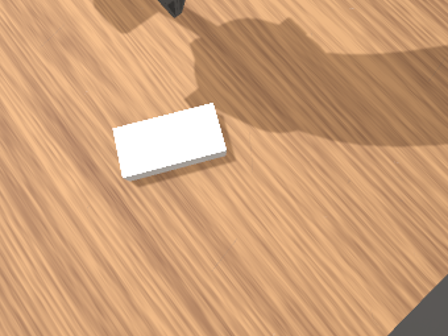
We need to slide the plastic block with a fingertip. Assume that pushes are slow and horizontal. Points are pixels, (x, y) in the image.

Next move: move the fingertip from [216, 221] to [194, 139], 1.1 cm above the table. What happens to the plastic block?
It slides, and turns counterclockwise by about 25° (seen from above).
